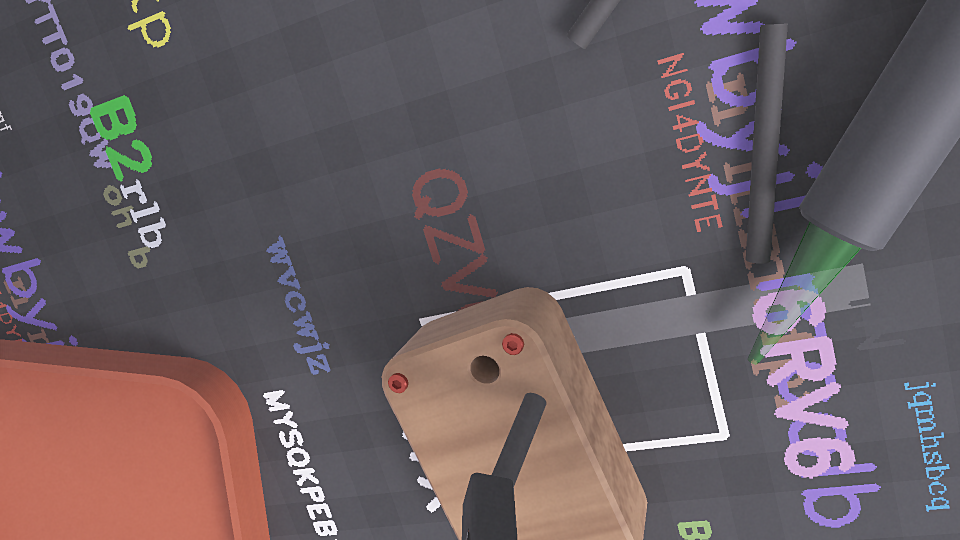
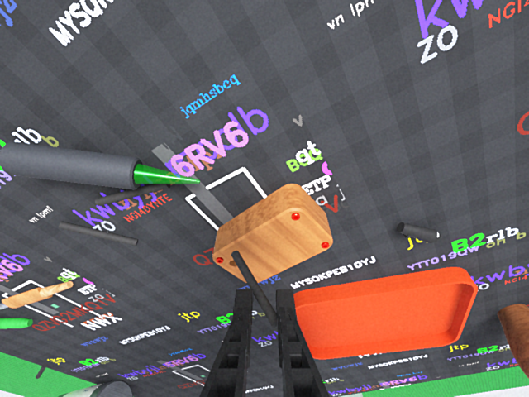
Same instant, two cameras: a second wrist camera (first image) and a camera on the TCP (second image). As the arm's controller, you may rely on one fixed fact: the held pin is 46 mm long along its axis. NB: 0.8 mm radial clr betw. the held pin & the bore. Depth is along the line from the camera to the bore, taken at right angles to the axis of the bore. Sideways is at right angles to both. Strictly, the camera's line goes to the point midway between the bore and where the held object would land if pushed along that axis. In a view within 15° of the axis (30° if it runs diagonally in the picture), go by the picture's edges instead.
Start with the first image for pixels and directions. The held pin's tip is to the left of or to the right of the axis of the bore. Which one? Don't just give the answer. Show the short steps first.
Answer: Leading end at (535, 399), bore at (484, 370)
Gap along the axis ≈ 1.9 mm
Pushed straight in, it lands at (537, 395)
Its miss has a component of 58.7 px right
Scale that way ≈ 4.81 px/mm
Offset = 58.7 / 4.81 = 12.2 mm
So: right
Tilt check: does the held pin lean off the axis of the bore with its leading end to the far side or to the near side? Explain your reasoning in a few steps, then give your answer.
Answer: If it were straight, the held pin would be seen about 30° from end-on
It's seen about 59° from end-on
Its back end leans 59 - 30 = 29° to the far side, so its leading end points to the near side
So: near side
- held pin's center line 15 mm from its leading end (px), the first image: (510, 462)
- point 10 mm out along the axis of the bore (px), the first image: (470, 391)
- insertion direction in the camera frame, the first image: [0.28, -0.30, 0.91]
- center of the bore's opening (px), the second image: (234, 264)
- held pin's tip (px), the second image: (234, 253)
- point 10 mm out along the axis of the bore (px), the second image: (232, 278)
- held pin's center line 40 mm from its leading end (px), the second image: (270, 312)
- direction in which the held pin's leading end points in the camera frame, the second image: [-0.49, -0.56, 0.67]
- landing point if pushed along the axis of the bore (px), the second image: (235, 250)
